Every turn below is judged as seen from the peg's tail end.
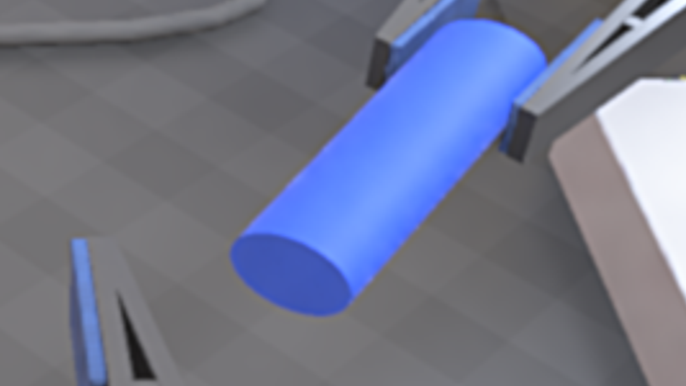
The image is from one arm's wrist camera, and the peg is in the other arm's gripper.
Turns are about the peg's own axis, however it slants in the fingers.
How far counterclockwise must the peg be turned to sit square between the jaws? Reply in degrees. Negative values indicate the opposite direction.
+16.3
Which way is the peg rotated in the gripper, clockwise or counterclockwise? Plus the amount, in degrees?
clockwise, 16.3°
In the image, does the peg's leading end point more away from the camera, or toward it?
toward
